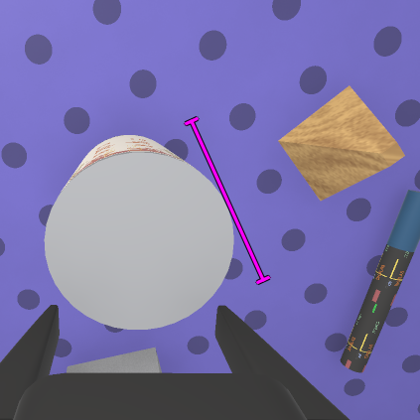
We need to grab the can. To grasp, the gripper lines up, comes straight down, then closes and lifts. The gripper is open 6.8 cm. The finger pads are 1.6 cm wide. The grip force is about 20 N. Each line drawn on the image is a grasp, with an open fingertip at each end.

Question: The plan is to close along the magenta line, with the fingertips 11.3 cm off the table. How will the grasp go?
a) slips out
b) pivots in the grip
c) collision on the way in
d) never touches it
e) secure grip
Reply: d
